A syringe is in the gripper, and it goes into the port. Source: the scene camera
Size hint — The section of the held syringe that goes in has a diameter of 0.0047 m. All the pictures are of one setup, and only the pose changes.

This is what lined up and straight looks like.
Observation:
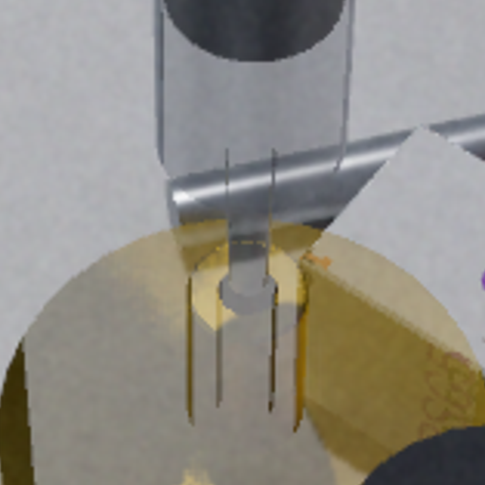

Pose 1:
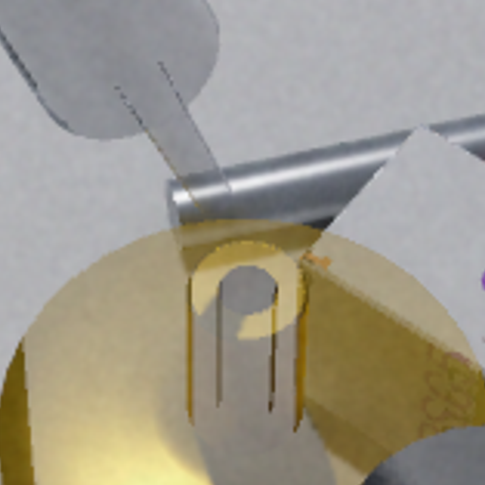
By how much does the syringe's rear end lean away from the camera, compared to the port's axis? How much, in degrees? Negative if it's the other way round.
-1.8
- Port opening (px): (247, 289)
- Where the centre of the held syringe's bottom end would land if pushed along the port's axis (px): (212, 266)
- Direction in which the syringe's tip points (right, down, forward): [0.31, 0.59, 0.74]

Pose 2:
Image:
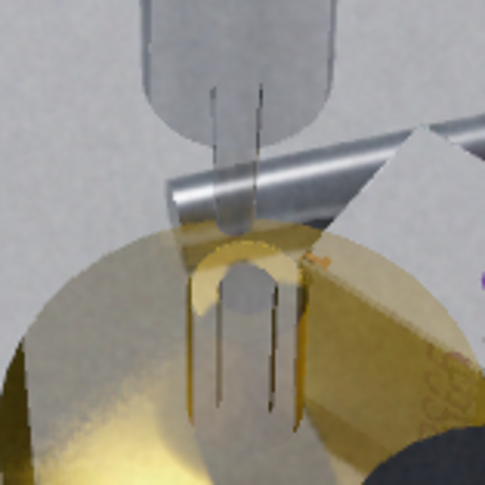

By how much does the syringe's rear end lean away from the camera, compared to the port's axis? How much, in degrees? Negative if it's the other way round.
0.0
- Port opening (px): (247, 289)
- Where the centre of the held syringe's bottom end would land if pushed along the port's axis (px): (234, 255)
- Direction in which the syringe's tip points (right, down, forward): [-0.02, 0.64, 0.77]
